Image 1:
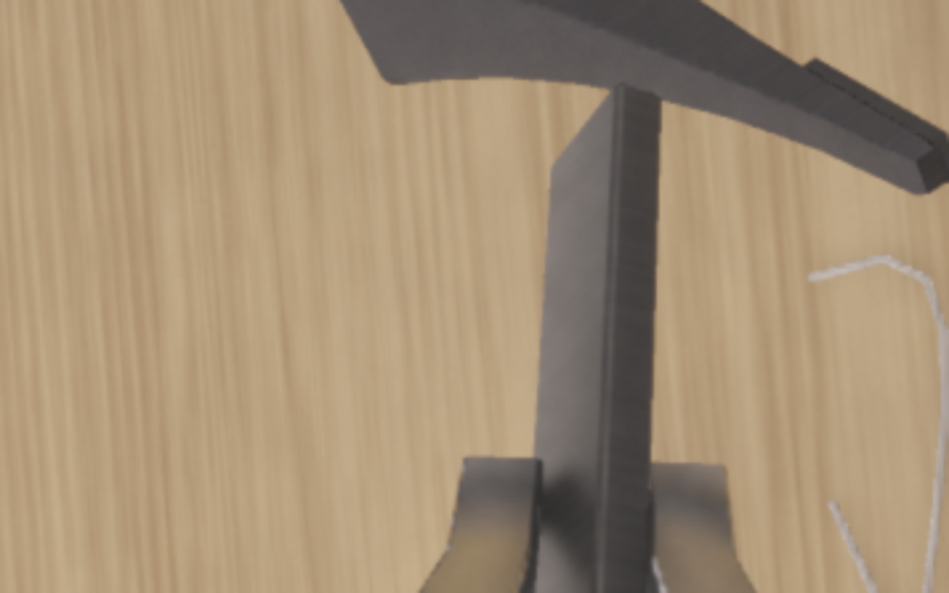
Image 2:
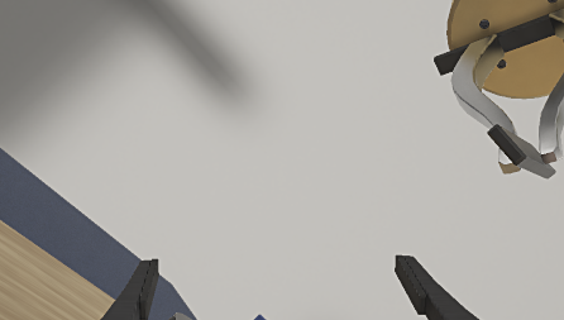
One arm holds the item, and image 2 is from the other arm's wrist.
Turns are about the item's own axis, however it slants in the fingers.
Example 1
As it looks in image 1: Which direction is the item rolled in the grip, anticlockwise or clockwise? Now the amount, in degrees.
clockwise, 24.2 degrees
